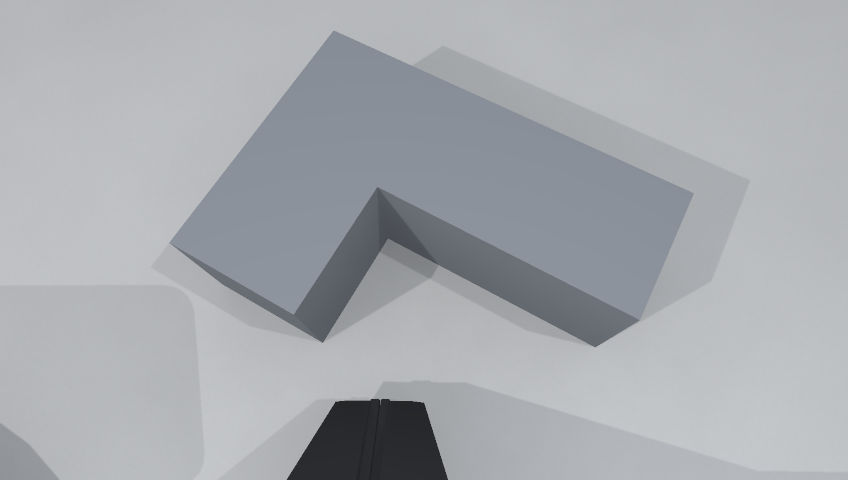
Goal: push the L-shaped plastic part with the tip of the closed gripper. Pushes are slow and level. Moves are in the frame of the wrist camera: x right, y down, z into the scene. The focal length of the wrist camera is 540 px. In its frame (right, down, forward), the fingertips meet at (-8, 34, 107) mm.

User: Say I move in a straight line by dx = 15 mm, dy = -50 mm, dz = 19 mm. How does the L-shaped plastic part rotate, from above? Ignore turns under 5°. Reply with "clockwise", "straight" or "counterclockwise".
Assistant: counterclockwise

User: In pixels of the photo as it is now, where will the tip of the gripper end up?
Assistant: (450, 172)

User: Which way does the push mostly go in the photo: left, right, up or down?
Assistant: up

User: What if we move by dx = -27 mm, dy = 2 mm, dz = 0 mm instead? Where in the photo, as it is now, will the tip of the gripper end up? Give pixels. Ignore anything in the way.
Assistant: (247, 424)
